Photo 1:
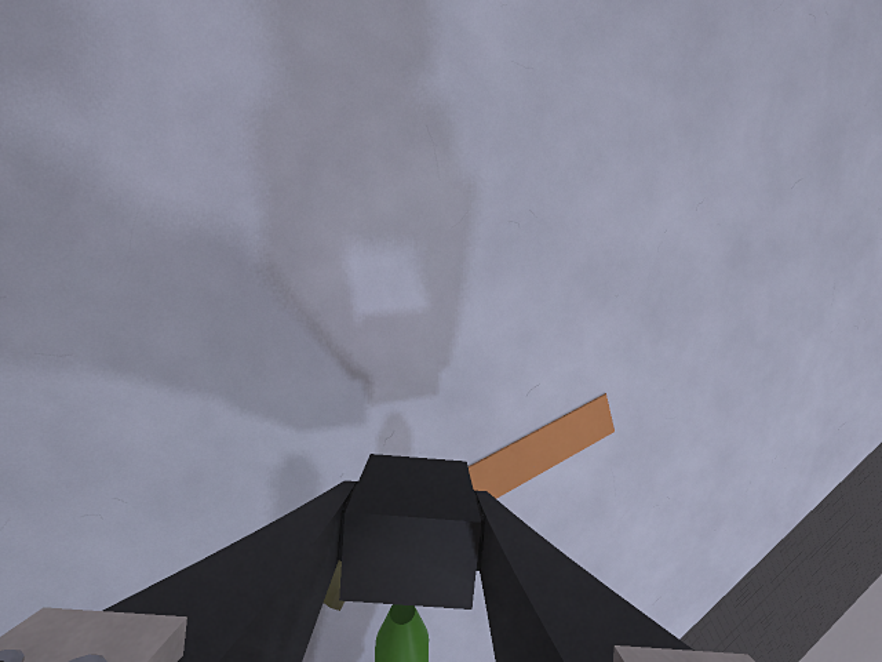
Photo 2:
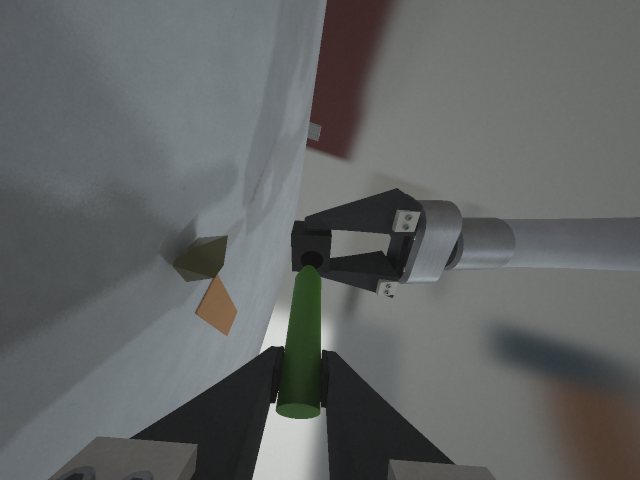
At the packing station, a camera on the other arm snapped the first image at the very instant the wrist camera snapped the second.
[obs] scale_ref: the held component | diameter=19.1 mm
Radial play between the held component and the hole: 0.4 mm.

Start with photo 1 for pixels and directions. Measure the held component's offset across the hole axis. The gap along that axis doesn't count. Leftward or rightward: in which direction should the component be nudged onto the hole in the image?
Rightward
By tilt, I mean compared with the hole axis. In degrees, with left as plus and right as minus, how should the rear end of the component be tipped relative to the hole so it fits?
+4°
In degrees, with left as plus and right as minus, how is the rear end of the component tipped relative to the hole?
-4°
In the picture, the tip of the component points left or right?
left
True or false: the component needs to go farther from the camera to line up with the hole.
False
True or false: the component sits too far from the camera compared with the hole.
True
